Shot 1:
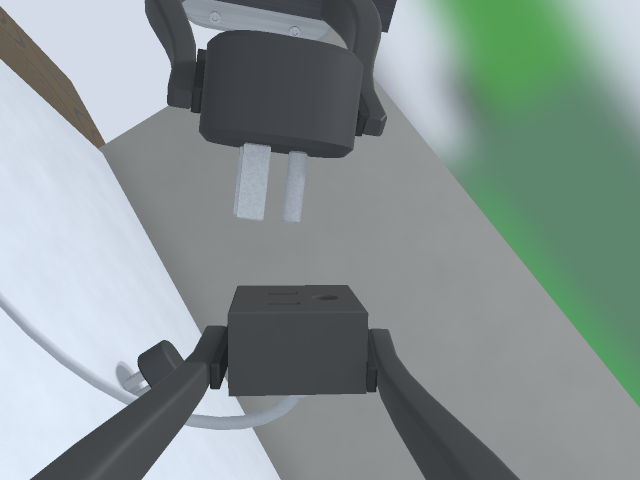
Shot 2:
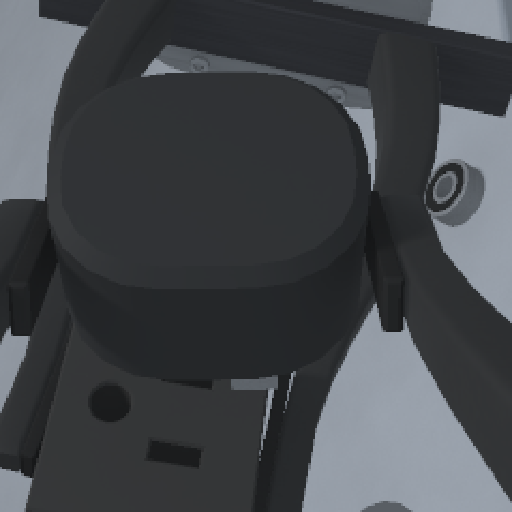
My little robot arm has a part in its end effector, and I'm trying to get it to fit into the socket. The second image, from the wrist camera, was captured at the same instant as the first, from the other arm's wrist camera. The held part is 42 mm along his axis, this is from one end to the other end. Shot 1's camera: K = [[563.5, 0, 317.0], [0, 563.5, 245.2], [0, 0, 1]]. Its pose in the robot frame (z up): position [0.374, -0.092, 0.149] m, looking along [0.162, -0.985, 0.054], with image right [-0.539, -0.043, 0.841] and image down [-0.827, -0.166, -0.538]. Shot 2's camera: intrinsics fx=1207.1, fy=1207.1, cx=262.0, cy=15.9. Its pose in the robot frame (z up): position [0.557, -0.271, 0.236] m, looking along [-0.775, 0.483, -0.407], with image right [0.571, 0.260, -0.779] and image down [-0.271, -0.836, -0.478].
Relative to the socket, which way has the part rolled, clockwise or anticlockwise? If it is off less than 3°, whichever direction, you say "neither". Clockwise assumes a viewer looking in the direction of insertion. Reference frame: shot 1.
anticlockwise
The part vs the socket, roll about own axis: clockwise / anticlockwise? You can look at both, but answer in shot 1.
anticlockwise
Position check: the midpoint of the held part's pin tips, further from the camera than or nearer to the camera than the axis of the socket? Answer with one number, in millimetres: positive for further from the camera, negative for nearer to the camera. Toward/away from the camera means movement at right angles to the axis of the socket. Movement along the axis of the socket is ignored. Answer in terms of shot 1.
-1.2
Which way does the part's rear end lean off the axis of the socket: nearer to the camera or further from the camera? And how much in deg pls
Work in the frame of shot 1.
further, 1°
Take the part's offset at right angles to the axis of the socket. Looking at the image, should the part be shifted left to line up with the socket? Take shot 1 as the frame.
No
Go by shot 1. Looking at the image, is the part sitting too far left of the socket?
Yes
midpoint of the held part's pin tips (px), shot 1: [267, 220]
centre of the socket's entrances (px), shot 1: [301, 297]
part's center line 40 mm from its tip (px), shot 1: [285, 57]
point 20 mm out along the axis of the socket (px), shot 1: [302, 219]
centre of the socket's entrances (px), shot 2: [149, 407]
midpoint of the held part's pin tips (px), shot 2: [218, 344]
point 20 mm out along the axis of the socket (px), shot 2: [155, 340]
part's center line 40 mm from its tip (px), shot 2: [209, 170]
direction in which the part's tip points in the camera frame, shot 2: [0.00, 0.70, 0.71]
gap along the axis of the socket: 20.0 mm
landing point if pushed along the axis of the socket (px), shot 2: [207, 411]
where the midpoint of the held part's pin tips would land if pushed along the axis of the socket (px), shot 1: [267, 298]
